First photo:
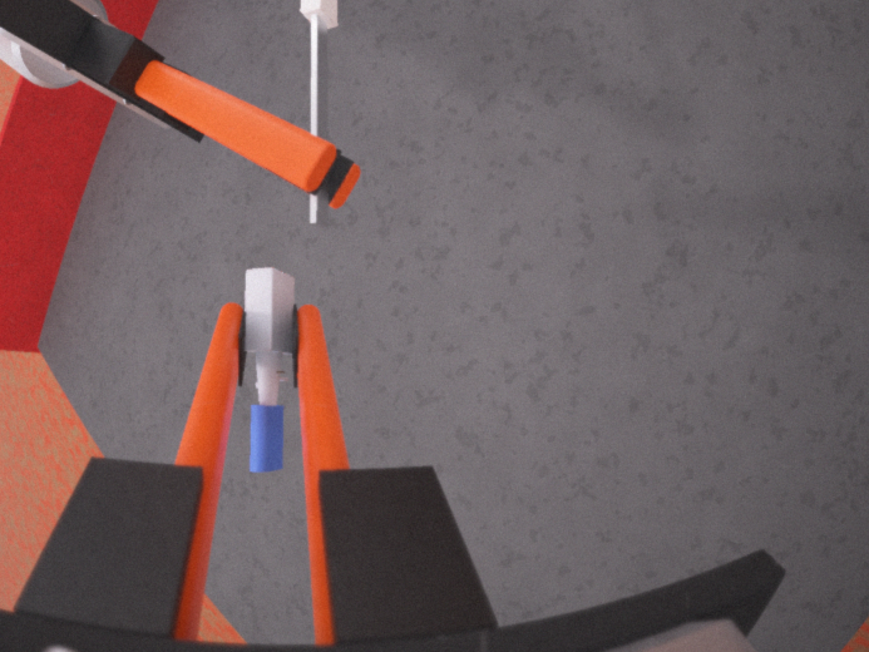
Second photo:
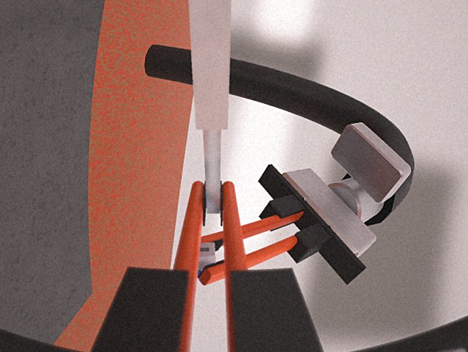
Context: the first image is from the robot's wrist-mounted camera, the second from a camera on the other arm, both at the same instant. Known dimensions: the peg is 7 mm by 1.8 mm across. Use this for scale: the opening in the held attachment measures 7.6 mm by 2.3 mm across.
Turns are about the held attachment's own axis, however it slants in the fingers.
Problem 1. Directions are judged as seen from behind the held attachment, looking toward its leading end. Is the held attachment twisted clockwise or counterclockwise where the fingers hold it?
counterclockwise
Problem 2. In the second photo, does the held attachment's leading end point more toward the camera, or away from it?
toward
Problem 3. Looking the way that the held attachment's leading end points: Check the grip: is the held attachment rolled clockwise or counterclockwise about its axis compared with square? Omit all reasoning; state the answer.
counterclockwise
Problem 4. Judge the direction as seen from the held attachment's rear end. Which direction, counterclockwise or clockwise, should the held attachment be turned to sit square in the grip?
clockwise
